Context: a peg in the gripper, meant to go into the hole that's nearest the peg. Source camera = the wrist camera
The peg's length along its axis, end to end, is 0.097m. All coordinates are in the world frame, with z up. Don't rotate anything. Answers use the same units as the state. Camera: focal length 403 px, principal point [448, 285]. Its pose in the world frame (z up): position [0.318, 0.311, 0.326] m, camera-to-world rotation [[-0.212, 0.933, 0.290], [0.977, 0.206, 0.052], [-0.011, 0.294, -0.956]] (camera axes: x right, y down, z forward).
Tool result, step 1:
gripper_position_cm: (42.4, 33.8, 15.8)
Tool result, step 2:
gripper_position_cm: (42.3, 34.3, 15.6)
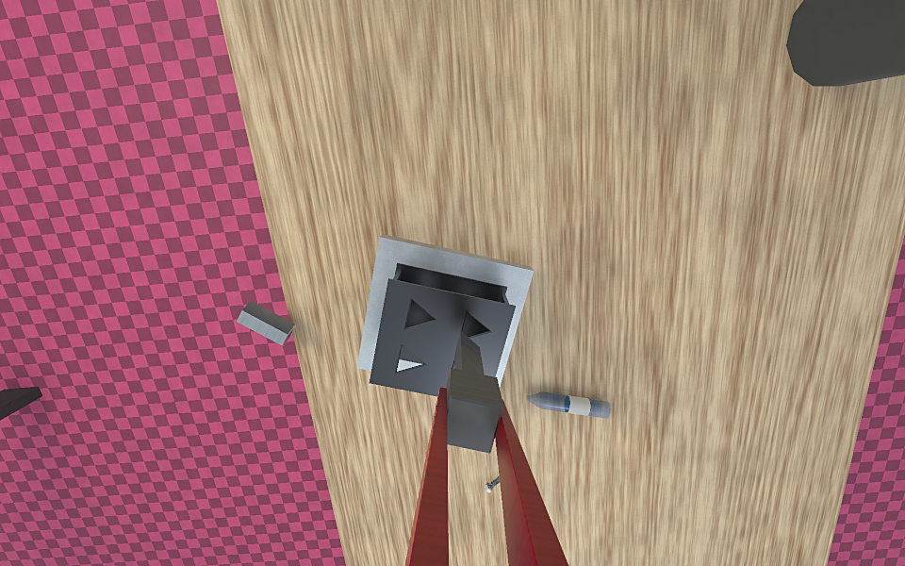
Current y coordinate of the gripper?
34.3 cm

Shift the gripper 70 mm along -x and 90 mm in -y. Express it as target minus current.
(-7.0, -9.0, 0.0)
